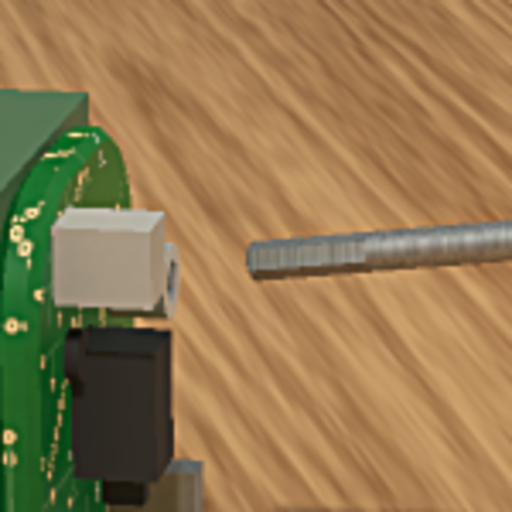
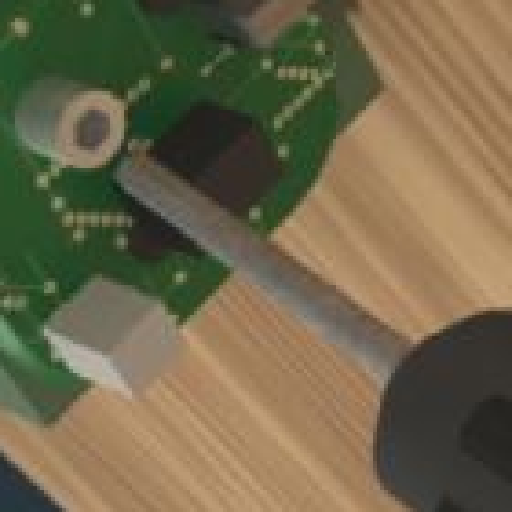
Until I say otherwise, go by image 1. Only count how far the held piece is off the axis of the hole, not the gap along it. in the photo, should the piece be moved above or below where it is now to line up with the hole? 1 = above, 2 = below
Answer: 2
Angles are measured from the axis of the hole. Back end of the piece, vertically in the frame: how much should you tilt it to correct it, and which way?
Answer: 7°, down
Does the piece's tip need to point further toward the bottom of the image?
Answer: No
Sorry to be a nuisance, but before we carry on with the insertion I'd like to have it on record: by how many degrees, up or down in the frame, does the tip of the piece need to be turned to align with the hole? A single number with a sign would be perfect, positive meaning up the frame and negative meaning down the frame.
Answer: +7°
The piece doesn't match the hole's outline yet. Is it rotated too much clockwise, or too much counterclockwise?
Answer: It's rotated too much clockwise.
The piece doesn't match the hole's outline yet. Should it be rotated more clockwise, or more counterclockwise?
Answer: It should be rotated more counterclockwise.
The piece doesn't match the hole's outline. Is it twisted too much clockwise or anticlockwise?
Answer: clockwise
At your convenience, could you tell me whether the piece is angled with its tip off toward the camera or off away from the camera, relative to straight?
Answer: Away
